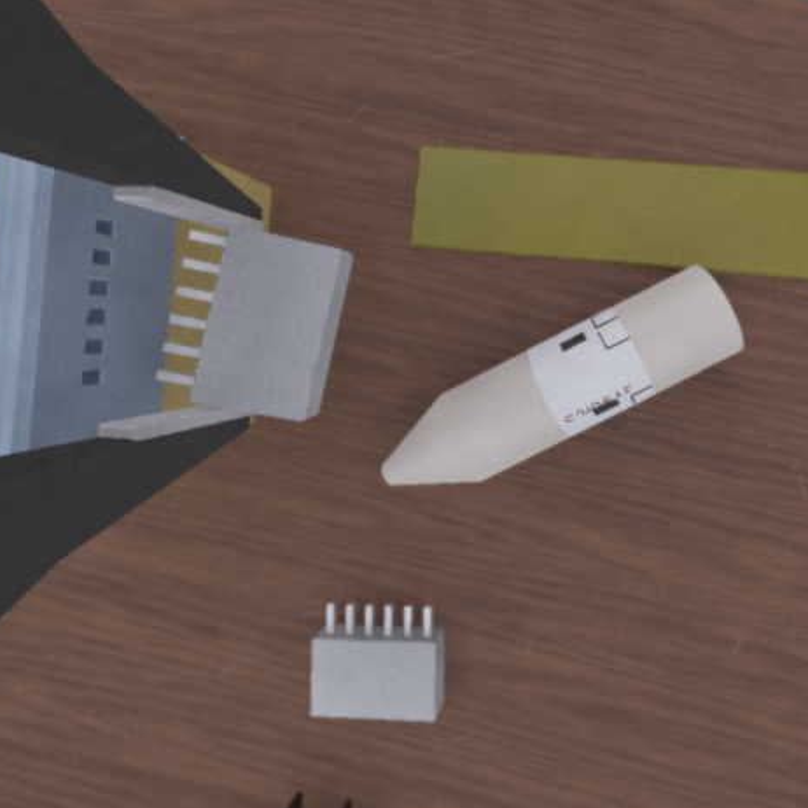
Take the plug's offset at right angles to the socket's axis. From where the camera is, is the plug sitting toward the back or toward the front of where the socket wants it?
back
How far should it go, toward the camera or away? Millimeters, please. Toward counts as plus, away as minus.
+4.7 mm
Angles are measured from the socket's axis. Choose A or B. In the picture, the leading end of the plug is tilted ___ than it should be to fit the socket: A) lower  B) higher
B
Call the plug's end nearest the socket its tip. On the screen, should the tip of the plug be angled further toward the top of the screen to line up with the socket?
No
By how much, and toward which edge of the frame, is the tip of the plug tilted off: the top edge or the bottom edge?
9° toward the top edge
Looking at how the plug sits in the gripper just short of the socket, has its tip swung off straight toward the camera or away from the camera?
Its tip has swung 11° toward the camera.
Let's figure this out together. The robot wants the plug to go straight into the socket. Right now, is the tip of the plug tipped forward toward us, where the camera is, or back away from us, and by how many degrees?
Forward toward us, 11 degrees.
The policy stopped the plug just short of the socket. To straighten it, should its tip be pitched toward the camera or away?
Its tip should be pitched away from the camera.
